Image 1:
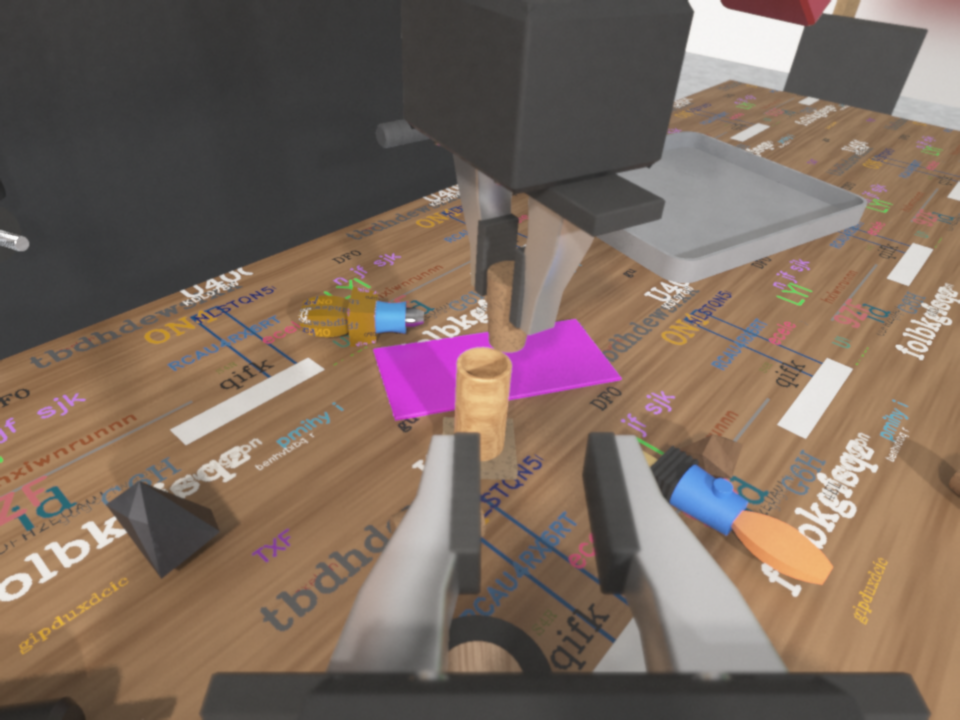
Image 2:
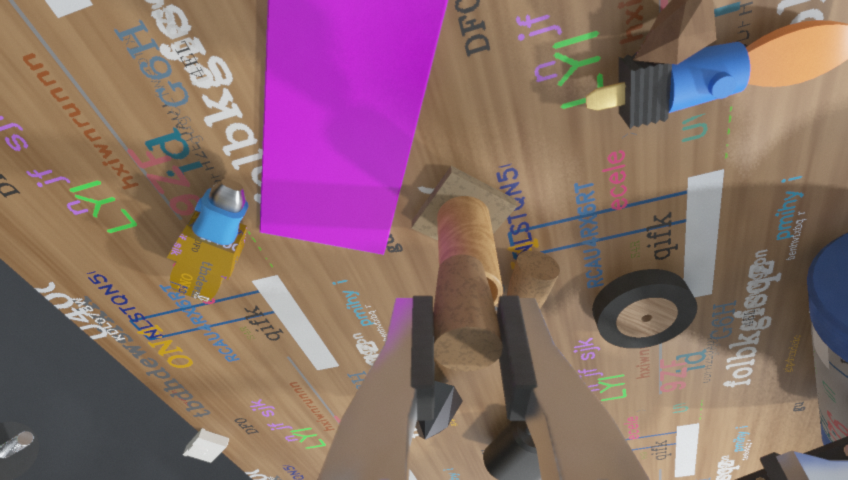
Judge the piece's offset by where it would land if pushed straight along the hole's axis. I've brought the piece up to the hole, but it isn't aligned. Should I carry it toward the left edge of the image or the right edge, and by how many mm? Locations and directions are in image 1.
The left edge, 8 mm
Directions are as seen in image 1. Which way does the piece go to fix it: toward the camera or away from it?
Toward the camera, 10 mm.
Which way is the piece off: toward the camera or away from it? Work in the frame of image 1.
Away from the camera, 10 mm.
